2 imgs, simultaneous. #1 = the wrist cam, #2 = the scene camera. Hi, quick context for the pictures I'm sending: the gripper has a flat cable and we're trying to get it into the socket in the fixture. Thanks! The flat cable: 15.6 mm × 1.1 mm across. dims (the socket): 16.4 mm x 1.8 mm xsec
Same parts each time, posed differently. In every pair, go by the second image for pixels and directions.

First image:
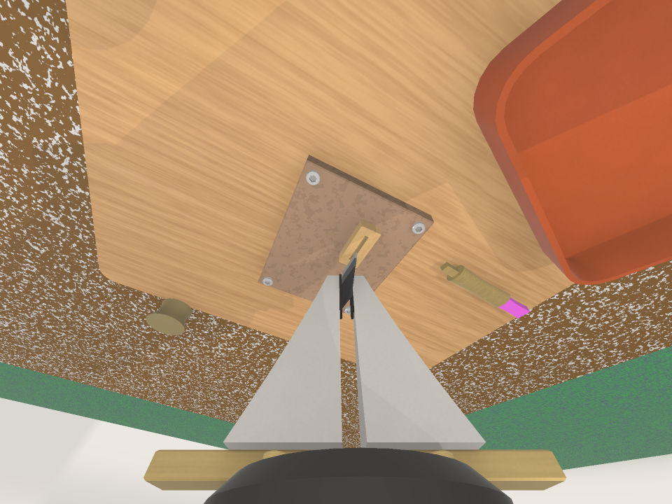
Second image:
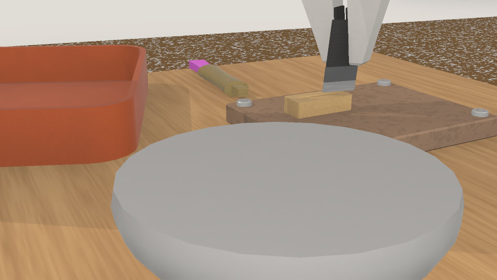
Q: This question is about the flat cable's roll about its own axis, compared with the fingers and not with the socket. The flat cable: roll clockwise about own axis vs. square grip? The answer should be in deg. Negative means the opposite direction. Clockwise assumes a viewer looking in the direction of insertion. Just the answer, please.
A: +23
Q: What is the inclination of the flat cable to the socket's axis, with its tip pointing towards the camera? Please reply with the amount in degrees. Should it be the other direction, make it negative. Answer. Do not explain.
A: 0
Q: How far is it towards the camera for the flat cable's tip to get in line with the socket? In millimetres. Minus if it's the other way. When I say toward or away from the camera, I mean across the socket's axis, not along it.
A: +6
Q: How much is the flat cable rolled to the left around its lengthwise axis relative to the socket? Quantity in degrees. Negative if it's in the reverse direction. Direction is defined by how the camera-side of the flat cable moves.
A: -3

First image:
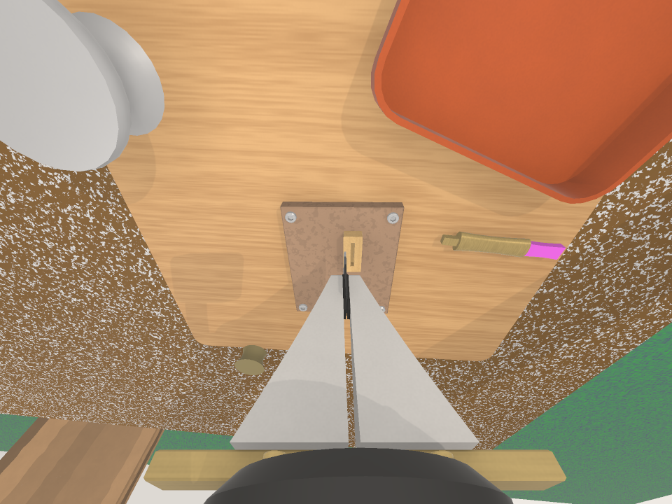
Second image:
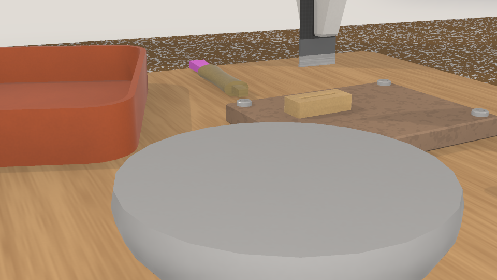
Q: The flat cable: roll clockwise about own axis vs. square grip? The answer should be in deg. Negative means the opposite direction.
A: 0
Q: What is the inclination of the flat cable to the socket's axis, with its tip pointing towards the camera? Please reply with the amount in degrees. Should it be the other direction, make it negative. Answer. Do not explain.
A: +3
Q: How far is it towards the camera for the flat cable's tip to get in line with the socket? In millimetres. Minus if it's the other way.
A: -6
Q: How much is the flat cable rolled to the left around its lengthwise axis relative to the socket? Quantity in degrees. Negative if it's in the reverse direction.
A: +1
